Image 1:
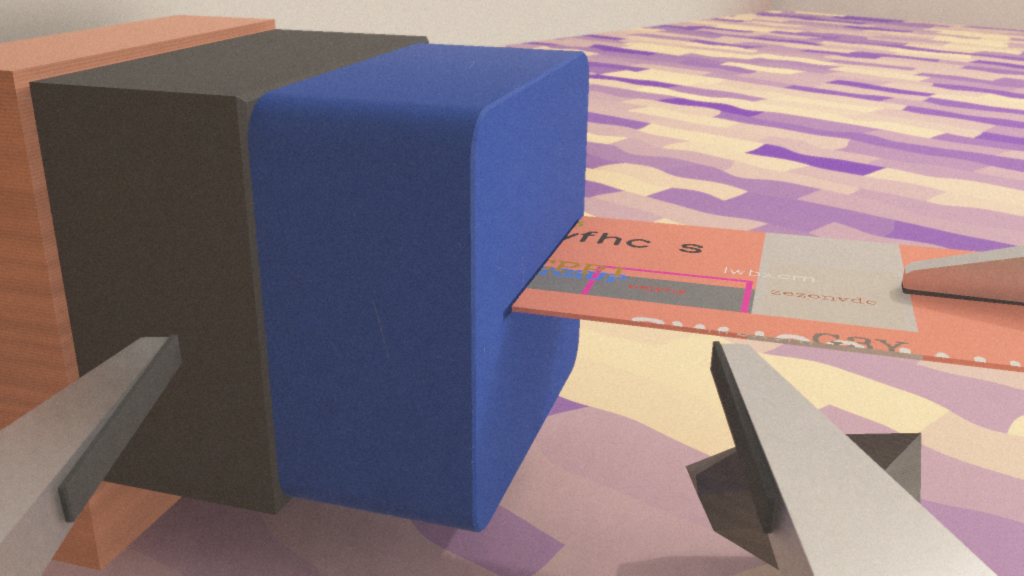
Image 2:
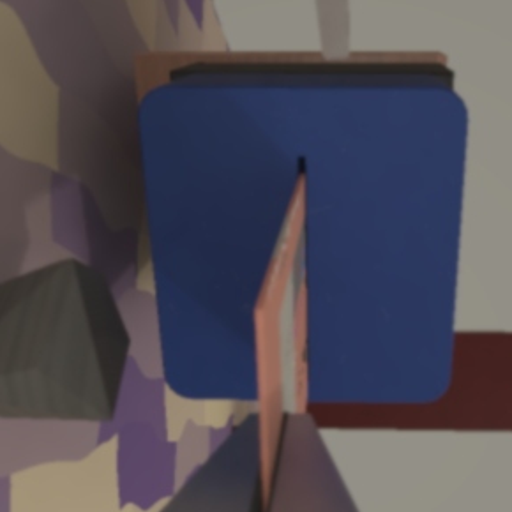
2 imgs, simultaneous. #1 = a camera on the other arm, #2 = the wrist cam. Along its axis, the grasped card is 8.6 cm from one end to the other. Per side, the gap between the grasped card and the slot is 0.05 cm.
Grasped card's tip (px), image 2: [304, 289]
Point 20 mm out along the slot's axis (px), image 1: [650, 274]
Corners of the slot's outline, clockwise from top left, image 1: [578, 218], [577, 226], [503, 321], [503, 311]
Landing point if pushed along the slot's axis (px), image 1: [550, 257]
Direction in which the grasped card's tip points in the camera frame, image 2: [0.02, -0.42, 0.91]
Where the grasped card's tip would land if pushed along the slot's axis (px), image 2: [304, 289]

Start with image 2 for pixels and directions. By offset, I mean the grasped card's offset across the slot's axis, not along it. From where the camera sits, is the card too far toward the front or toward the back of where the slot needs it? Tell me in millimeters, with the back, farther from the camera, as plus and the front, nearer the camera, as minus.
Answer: +3 mm
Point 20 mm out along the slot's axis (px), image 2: [297, 304]
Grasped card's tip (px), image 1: [551, 257]
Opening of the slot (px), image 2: [303, 275]
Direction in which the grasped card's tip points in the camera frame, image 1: [-0.96, -0.11, 0.27]
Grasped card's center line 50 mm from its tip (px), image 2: [287, 381]
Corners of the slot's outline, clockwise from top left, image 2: [297, 158], [305, 158], [309, 379], [301, 379]
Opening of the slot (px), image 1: [545, 263]

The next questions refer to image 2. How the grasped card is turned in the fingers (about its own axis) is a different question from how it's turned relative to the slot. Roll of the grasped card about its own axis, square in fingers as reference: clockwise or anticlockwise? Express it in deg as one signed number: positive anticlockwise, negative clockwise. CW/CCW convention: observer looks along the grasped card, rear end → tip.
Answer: 0.0

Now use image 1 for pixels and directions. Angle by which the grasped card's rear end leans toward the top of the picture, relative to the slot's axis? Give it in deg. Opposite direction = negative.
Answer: 0.3
